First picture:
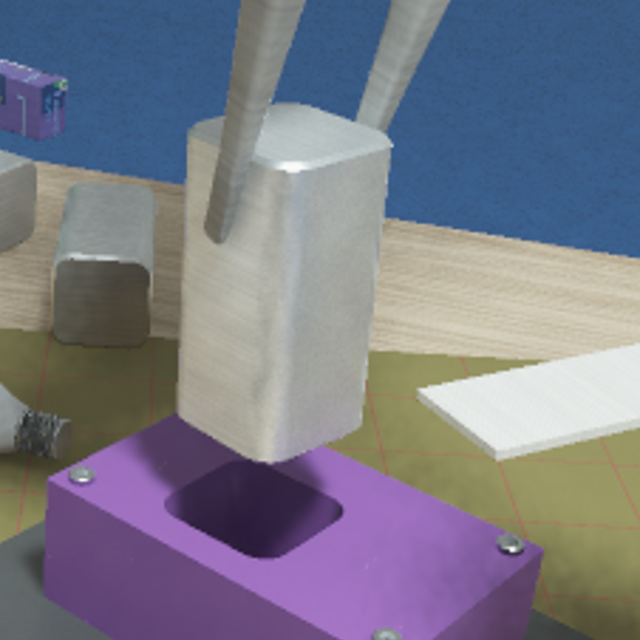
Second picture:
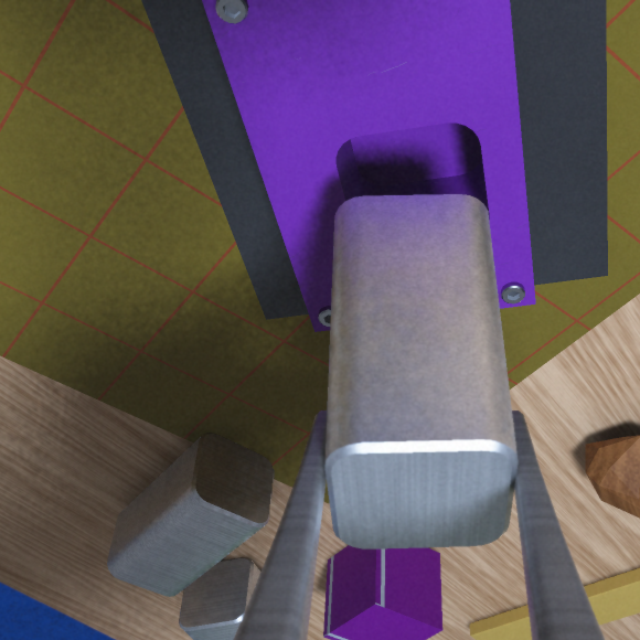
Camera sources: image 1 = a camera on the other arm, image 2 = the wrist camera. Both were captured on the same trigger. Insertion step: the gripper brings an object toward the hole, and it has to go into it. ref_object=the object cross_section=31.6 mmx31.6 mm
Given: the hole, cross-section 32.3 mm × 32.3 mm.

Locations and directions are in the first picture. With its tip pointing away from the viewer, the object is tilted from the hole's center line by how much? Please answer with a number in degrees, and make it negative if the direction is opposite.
-1

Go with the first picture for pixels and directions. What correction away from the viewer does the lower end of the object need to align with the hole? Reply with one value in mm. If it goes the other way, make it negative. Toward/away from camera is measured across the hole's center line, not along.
-0.3

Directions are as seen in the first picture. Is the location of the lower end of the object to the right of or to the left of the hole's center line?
Right

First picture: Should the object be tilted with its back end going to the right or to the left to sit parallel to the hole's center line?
Right

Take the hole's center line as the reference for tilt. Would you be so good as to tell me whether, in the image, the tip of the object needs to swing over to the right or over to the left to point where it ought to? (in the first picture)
It needs to swing 2° over to the left.

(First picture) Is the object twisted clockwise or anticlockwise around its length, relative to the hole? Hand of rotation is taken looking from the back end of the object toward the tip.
Clockwise
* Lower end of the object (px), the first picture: (268, 420)
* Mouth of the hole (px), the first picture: (254, 507)
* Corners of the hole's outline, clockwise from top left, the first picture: (151, 505), (242, 453), (355, 508), (267, 567)
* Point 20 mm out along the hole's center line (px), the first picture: (262, 428)
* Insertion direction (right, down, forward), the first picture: [-0.05, 0.87, 0.49]
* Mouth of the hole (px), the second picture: (414, 191)
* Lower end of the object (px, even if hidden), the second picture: (411, 252)
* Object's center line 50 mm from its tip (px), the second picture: (419, 438)
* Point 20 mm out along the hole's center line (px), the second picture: (416, 247)
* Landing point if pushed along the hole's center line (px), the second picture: (410, 189)
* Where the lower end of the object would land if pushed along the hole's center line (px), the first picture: (258, 506)
